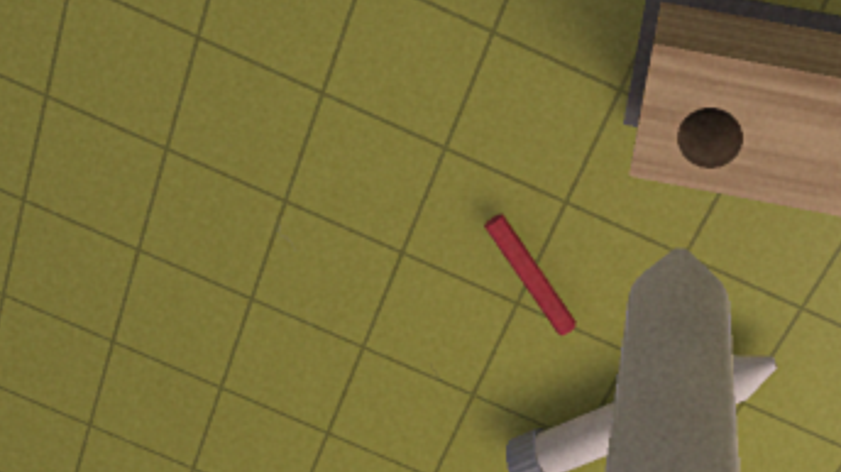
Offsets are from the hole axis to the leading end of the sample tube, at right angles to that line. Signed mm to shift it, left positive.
-5.9 mm

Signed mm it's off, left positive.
5.9 mm

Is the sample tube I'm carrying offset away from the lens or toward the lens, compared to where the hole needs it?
It's offset toward the lens.

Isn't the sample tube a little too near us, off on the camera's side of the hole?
Yes

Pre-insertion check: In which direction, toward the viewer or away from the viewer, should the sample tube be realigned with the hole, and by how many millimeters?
Away from the viewer, 8.8 mm
